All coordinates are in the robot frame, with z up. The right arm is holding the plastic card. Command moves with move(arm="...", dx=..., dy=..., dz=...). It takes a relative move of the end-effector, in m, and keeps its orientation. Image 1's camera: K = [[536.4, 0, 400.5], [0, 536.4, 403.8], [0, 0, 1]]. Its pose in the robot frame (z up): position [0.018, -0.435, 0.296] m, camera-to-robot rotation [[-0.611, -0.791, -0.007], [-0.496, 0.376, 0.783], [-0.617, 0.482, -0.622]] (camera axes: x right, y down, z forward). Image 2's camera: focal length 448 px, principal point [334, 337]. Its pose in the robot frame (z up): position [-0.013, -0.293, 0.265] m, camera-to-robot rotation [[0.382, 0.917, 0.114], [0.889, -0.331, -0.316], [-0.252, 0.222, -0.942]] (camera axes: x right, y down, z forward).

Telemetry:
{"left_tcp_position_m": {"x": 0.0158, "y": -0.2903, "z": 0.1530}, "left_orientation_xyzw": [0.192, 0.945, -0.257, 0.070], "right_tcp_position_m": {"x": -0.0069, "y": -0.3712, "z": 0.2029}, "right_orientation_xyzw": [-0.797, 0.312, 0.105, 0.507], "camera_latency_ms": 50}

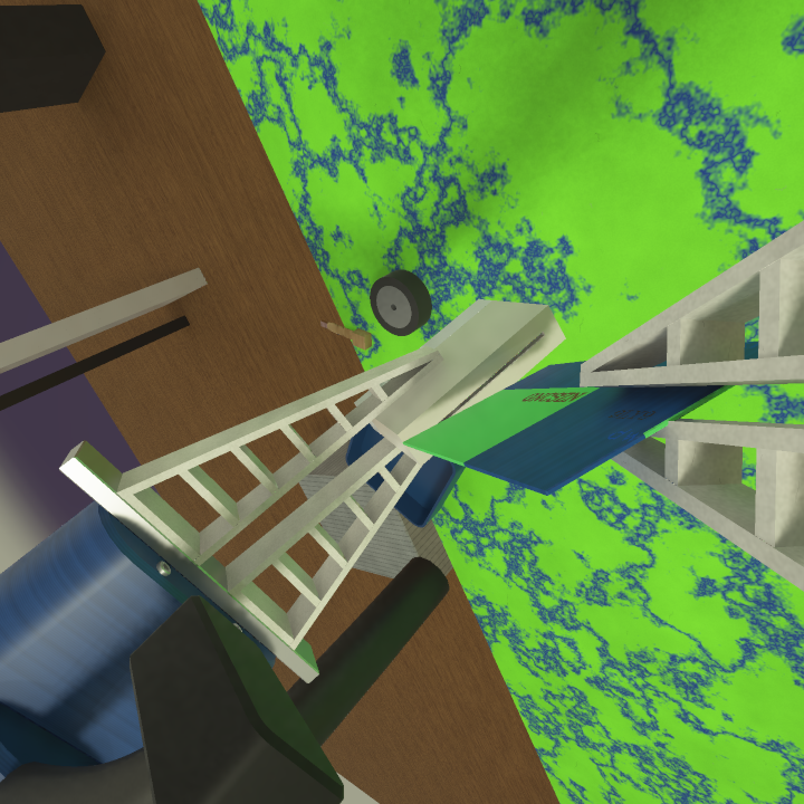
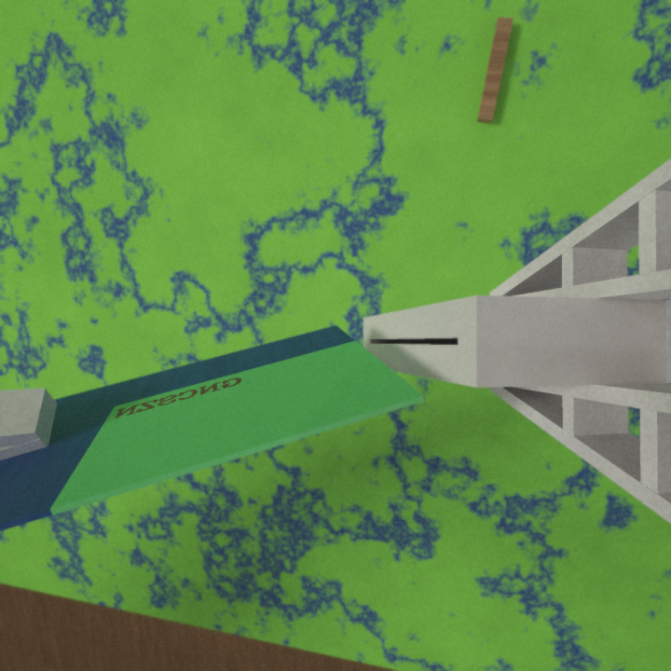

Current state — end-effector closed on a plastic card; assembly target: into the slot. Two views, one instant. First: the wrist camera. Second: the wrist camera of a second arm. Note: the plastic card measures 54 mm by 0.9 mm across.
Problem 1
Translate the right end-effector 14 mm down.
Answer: move(arm="right", dx=0.0000, dy=0.0000, dz=-0.0140)
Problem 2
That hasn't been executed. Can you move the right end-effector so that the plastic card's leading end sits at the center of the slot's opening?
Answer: move(arm="right", dx=0.0025, dy=0.0048, dz=-0.0128)
